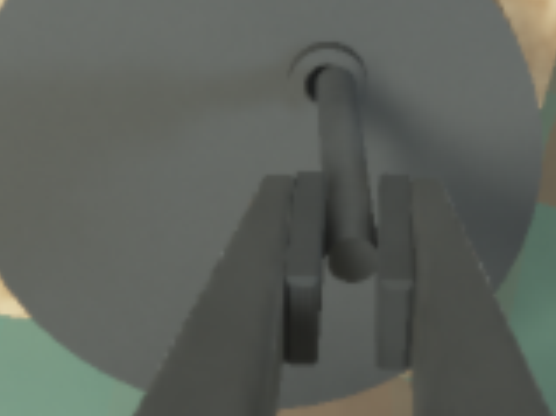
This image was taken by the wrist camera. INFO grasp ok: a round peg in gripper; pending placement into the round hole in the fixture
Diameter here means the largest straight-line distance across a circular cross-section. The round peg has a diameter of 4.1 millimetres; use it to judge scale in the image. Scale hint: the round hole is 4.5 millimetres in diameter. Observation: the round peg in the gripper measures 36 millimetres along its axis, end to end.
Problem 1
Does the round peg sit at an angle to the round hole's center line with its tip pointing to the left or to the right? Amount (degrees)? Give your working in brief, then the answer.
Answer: Tip at (336, 84)
30 mm back along its center line: (349, 224)
If it were straight, that would be at (346, 219)
The difference has a component of 2.1 px to the right
At about 12.22 px/mm, that's 2.1 / 12.22 = 0.2 mm
Its tail end leans asin(0.2 / 30) = 0° that way
So: 0 degrees
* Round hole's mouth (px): (327, 86)
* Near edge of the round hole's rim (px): (326, 66)
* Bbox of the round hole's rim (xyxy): [306, 66, 349, 106]
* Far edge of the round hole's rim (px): (329, 106)
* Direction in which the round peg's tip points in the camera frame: [0.03, -0.47, 0.88]
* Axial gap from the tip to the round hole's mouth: 1.2 mm
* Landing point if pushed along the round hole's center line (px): (335, 80)
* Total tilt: 1 degree
